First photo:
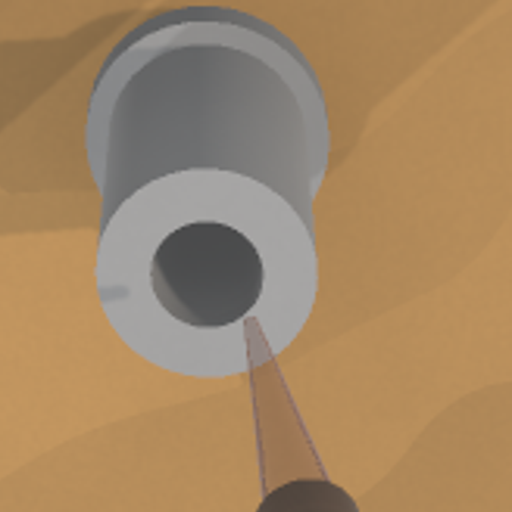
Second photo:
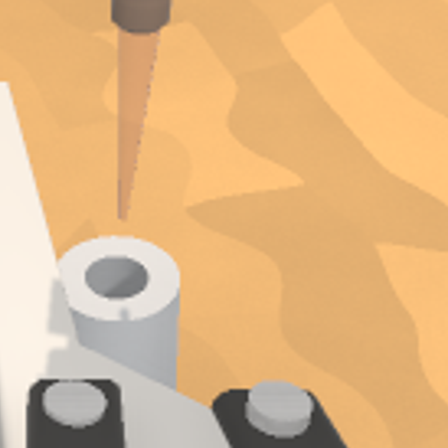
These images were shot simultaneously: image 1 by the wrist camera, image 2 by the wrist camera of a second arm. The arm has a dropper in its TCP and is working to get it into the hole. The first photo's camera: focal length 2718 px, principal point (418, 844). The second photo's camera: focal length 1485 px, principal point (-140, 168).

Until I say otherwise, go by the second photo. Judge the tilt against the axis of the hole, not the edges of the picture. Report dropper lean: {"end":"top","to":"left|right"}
{"end":"top","to":"right"}

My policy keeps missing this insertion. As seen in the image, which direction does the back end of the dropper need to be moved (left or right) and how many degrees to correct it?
Left, 3.8 degrees

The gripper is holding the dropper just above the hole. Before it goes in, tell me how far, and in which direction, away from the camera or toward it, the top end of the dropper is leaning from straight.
6.1 degrees, away from the camera

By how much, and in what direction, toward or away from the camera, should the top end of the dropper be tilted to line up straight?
6.1° toward the camera
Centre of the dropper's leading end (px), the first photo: (250, 322)
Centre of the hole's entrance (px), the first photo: (207, 275)
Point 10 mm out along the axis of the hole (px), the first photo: (206, 325)
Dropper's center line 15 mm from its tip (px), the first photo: (275, 414)
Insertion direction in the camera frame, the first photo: [-0.06, -0.56, 0.83]
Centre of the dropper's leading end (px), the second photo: (122, 218)
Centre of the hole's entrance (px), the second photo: (116, 277)
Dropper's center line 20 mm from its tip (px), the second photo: (133, 92)
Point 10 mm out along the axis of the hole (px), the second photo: (116, 223)
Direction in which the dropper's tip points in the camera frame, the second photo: [0.02, 0.84, 0.54]
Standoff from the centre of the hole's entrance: 0.0080 m
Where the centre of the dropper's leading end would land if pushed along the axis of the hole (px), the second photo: (122, 261)
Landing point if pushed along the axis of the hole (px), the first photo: (249, 282)

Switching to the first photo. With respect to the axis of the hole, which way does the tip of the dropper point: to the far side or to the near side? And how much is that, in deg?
3.4° to the near side

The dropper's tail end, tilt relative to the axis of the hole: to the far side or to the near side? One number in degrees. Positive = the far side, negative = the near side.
3.4
